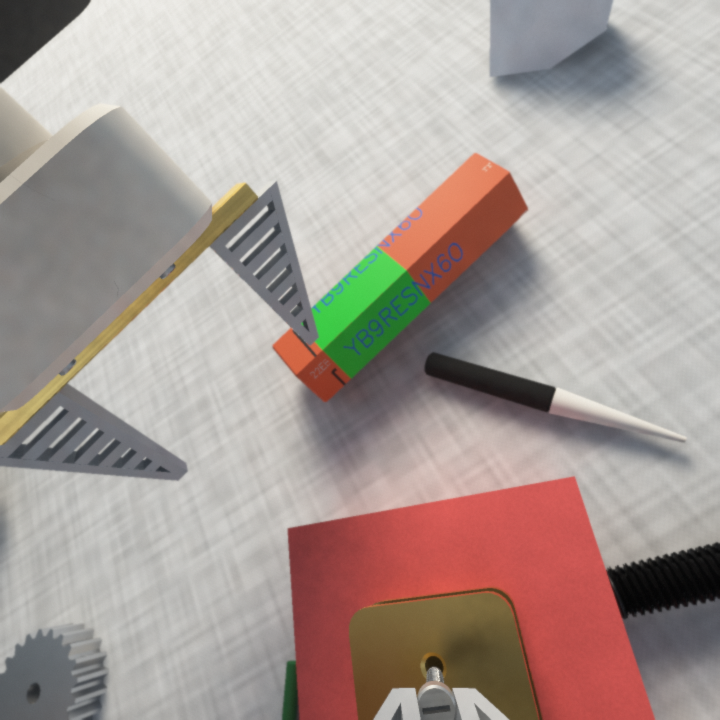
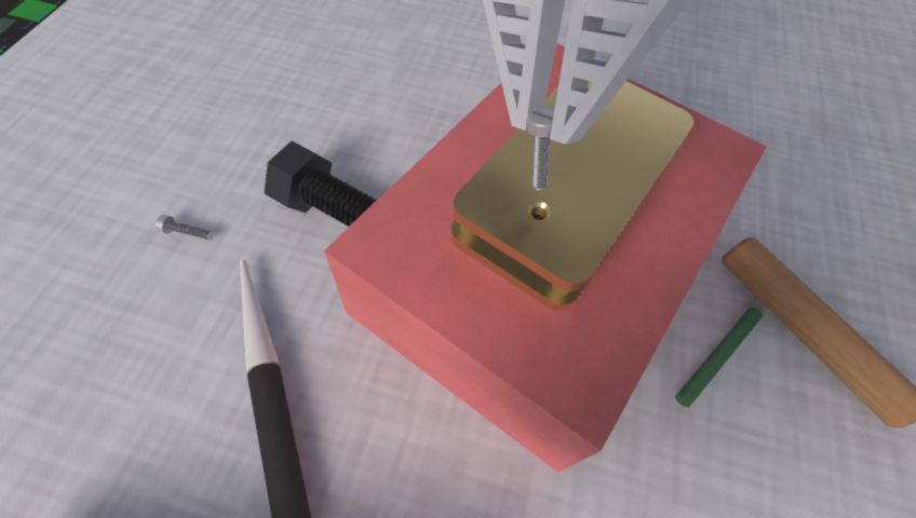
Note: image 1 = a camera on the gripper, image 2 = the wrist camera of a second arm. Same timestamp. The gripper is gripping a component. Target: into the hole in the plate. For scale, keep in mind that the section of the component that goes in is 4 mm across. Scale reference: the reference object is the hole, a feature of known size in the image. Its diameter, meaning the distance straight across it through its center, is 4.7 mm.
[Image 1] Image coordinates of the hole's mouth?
(433, 667)

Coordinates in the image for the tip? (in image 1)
(434, 676)

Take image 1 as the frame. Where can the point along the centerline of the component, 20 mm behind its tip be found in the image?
(436, 705)

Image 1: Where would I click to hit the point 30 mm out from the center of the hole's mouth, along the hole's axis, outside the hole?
(404, 705)

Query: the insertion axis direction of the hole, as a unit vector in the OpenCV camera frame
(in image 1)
[0.34, 0.35, 0.87]

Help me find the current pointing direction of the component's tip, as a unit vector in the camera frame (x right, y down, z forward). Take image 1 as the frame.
[0.14, 0.37, 0.92]

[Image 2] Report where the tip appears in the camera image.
(539, 185)

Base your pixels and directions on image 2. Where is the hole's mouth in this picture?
(539, 211)

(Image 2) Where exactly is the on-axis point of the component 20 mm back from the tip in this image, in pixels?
(543, 123)

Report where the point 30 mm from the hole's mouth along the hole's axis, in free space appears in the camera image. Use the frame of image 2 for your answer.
(565, 136)

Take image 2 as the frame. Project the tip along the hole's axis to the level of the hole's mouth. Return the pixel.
(532, 207)

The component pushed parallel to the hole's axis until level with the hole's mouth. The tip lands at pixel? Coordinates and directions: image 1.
(442, 666)

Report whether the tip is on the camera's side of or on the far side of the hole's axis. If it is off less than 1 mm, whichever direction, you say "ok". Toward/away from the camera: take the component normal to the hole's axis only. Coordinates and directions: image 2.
ok

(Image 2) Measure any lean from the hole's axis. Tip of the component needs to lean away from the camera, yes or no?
Yes

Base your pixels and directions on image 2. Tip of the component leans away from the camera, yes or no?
No

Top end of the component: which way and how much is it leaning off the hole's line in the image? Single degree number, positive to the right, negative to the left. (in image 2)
-10.5°

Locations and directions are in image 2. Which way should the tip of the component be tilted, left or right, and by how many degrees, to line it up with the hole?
Left, 10.5 degrees

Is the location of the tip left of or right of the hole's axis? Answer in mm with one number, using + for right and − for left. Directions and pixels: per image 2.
-2.3

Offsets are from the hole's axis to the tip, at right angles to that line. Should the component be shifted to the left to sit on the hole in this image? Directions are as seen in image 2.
No

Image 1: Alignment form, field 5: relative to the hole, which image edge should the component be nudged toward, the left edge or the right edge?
Left edge

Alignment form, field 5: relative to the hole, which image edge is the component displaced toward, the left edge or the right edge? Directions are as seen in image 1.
Right edge
